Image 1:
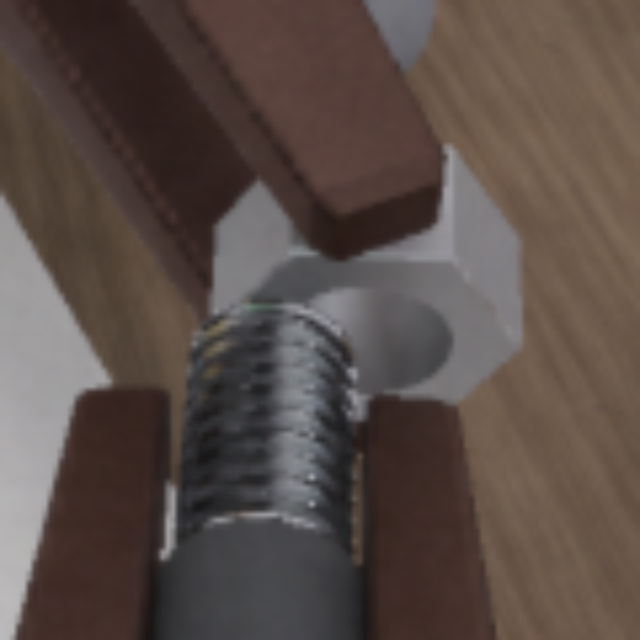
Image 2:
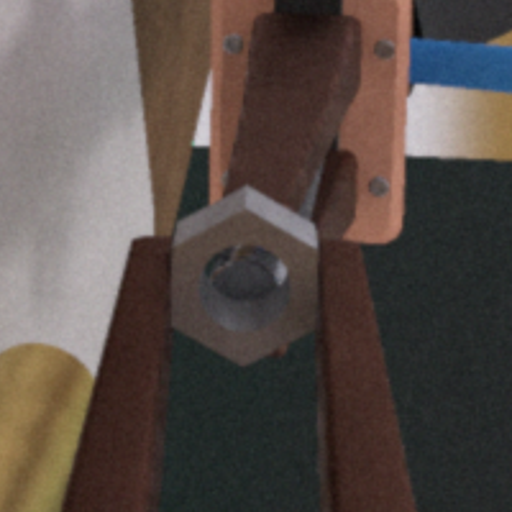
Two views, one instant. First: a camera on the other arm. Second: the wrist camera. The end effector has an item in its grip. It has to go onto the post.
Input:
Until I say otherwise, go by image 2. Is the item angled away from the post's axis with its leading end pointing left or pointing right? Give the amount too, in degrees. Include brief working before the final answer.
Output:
Leading end at (245, 260)
10 mm back along its center line: (244, 288)
If it were straight, that would be at (235, 287)
The difference has a component of 8.6 px right
At about 7.55 px/mm, that's 8.6 / 7.55 = 1.1 mm
Its back end leans asin(1.1 / 10) = 6° that way, so its leading end points left
Answer: Left, 6°

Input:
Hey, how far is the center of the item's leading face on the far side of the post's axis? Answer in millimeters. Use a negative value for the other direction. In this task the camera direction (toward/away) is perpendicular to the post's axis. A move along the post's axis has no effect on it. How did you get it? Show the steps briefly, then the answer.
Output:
Image 2: leading end at (245, 260), post at (244, 300)
Image 1: leading end at (366, 342), post at (272, 354)
Let g be the gap along the axis, d the offset away from image 2's camera, and s the offset to the right in image 2
s ≈ -1.7 mm
In image 2 it looks -5.2 mm out along the axis: 0.41 g + 0.91 d + 0.01 s = -5.2
In image 1 it looks 1.2 mm out along the axis: 0.72 g - 0.21 d + 0.66 s = 1.2
Solving: g = 1.4 mm, d = -6.3 mm
Answer: -6.3
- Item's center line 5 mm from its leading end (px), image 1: (366, 286)
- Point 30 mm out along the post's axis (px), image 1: (286, 82)
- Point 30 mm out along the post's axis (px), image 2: (209, 402)
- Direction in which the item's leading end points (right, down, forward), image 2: [0.00, -0.18, 0.98]
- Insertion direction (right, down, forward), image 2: [0.12, -0.18, 0.98]
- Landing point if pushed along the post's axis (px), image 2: (246, 257)
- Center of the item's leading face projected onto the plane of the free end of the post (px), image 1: (365, 355)
